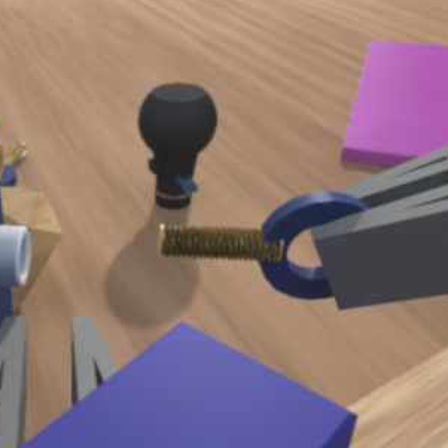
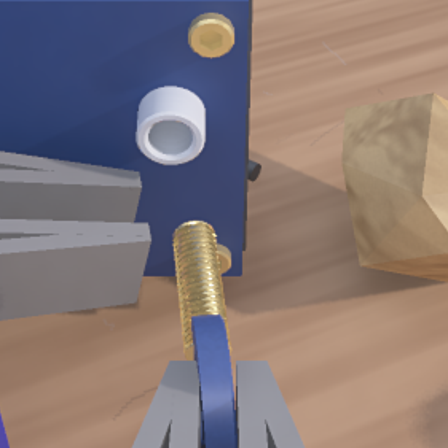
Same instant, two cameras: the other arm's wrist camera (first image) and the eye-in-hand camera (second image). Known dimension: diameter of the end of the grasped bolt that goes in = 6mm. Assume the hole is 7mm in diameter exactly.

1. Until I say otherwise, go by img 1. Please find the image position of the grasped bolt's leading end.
(159, 240)
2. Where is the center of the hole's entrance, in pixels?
(24, 257)
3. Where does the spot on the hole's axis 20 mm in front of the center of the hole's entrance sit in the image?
(139, 263)
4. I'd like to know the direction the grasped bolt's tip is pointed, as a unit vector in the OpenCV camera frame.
[-1.00, -0.04, 0.06]
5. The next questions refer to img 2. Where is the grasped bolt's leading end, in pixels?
(193, 234)
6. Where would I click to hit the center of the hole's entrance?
(170, 140)
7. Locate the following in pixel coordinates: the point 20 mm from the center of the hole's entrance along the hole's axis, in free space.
(165, 229)
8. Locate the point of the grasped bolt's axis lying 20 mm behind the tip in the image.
(207, 352)
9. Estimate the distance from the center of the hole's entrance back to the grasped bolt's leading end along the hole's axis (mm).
23
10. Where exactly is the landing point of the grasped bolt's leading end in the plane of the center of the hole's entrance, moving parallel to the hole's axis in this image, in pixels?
(196, 129)
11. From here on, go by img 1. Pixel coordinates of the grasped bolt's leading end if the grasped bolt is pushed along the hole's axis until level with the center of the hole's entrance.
(28, 234)
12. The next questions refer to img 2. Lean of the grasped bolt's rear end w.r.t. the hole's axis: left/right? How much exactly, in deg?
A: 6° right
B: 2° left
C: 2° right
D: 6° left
A
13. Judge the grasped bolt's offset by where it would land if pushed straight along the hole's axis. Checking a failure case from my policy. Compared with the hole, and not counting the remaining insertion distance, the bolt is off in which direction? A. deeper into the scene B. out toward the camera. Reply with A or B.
B
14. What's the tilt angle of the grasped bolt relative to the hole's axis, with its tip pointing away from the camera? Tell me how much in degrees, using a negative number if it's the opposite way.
-3
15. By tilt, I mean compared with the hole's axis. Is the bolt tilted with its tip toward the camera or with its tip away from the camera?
It's tilted 3° with its tip toward the camera.
